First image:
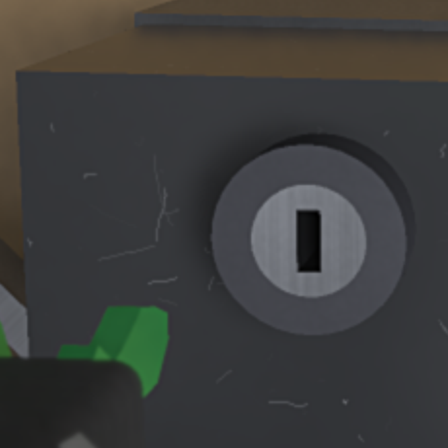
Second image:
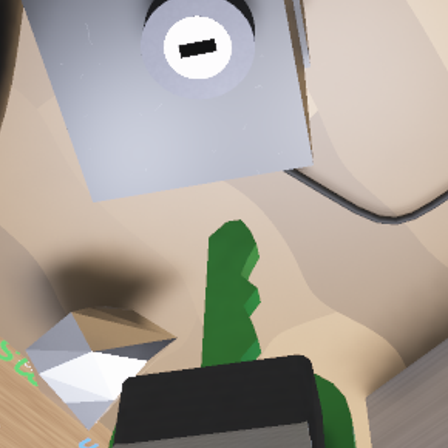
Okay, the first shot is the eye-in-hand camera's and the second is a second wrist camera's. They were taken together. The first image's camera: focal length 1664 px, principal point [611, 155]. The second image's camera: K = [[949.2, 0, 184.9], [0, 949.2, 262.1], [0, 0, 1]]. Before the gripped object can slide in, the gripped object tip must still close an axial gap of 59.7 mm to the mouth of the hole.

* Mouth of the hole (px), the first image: [308, 241]
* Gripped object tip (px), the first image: [151, 325]
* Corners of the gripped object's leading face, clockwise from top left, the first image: [135, 312], [167, 313], [168, 339], [136, 338]
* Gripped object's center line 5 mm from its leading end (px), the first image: [131, 345]
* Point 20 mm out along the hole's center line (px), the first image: [267, 288]
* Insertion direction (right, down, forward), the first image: [0.03, -0.19, 0.98]
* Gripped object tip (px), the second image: [235, 227]
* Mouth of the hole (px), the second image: [197, 48]
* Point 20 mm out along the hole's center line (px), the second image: [192, 98]
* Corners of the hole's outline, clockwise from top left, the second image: [177, 45], [214, 37], [217, 51], [181, 58]
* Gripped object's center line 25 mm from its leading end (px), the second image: [232, 350]
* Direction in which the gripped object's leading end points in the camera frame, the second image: [0.06, -0.61, 0.79]
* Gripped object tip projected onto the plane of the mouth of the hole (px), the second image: [239, 42]
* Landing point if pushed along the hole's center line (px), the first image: [312, 170]
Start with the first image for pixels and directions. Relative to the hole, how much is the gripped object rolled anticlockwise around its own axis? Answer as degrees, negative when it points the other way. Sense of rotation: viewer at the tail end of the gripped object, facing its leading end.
0
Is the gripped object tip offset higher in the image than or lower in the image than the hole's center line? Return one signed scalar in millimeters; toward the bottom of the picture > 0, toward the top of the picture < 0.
-8.0
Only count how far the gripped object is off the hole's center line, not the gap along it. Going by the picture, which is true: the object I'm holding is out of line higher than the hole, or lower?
higher
